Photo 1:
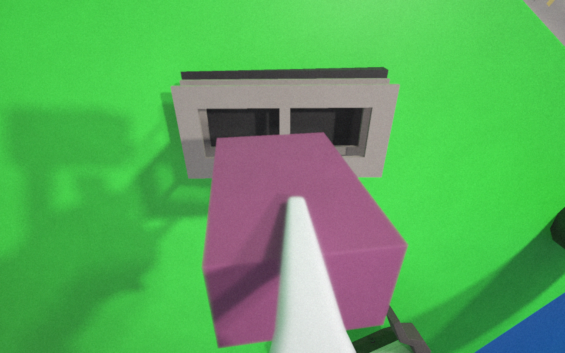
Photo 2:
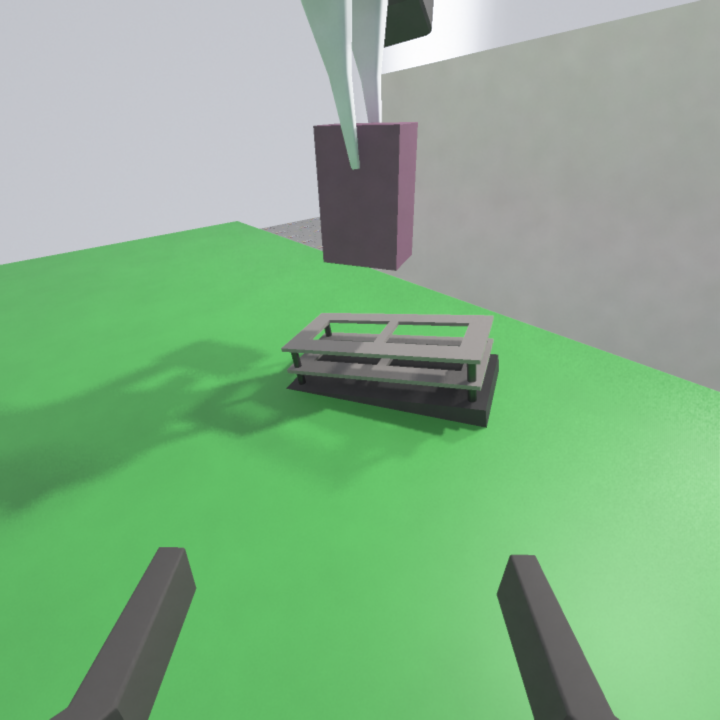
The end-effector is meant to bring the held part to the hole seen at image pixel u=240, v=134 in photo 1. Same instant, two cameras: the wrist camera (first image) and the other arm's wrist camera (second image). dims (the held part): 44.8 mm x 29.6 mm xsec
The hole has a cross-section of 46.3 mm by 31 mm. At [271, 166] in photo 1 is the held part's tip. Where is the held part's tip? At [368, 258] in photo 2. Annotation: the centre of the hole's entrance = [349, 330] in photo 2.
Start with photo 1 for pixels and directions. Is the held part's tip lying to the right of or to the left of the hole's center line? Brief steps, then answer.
Tip at [271, 166], hole at [240, 134]
Gap along the axis ≈ 46.4 mm
Pushed straight in, it lands at [273, 129]
Its miss has a component of 31.9 px right
Scale that way ≈ 1.71 px/mm
Offset = 31.9 / 1.71 = 18.7 mm
Answer: Right
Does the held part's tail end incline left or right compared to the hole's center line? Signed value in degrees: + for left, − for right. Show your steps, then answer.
Tip at [271, 166]
30 mm back along its center line: [282, 205]
If it were straight, that would be at [269, 205]
The difference has a component of 11.9 px right
At about 2.8 px/mm, that's 11.9 / 2.8 = 4.2 mm
Its tail end leans asin(4.2 / 30) = 8° that way, so its tip points left
Answer: -8
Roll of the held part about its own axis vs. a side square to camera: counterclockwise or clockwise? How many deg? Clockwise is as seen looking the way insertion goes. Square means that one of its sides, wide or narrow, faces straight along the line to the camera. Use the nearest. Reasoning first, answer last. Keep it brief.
Across its tip, its midline runs from [220, 169] to [320, 163]
Square to the camera, that would run from [222, 178] to [320, 153]
So it's rolled about 12° clockwise
Answer: 12° clockwise
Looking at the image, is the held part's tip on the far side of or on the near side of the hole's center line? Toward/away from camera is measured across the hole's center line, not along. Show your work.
Photo 1: tip at [271, 166], hole at [240, 134]
Photo 2: tip at [368, 258], hole at [349, 330]
Let g be the gap along the axis, d the offset away from photo 1's camera, and s the offset to the right in photo 1
s ≈ 18.6 mm
In photo 1 it looks 8.7 mm out along the axis: 0.38 g + 0.92 d - 0.13 s = 8.7
In photo 2 it looks 39.7 mm out along the axis: 0.92 g - 0.3 d - 0.27 s = 39.7
Solving: g = 46.3 mm, d = -7.0 mm
Answer: Near side
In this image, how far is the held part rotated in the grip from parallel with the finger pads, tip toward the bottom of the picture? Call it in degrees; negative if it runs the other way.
-1
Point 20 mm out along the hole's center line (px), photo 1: [236, 148]
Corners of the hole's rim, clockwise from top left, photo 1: [197, 108], [279, 108], [279, 158], [205, 158]
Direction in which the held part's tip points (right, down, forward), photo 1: [-0.14, -0.51, 0.85]
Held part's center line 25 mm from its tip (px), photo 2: [367, 215]
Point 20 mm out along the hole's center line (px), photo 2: [344, 301]
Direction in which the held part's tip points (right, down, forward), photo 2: [0.03, 0.84, 0.53]
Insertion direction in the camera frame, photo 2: [0.15, 0.87, 0.47]
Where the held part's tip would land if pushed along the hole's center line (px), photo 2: [378, 329]
